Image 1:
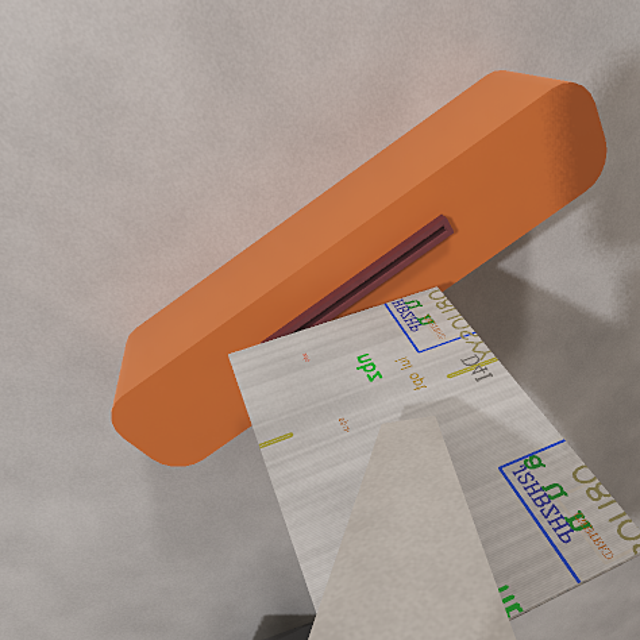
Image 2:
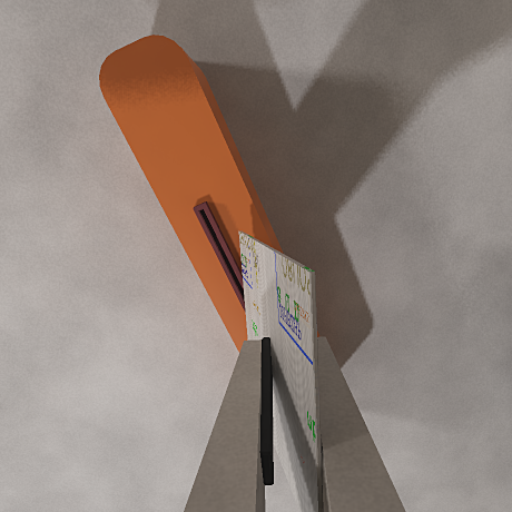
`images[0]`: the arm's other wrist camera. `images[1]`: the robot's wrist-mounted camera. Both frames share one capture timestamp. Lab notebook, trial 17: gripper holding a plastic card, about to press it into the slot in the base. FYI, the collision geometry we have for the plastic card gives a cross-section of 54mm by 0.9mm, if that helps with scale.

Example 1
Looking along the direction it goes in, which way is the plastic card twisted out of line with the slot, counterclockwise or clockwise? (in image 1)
It's twisted 21° clockwise out of line.
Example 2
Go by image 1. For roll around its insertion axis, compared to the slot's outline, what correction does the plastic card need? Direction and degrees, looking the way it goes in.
Counterclockwise 21°
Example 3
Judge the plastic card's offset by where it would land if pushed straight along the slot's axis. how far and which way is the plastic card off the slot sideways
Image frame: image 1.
7.9 mm left
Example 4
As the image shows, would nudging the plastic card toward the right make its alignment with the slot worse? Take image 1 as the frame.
No
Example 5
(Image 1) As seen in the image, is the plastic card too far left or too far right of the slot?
Too far left
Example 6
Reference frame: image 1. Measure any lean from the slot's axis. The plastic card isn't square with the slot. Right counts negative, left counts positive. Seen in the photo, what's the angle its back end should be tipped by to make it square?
2°
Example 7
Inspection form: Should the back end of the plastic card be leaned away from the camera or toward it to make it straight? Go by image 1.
The back end should be leaned 12° toward the camera.
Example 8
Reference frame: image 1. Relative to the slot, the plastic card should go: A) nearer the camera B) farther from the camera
A
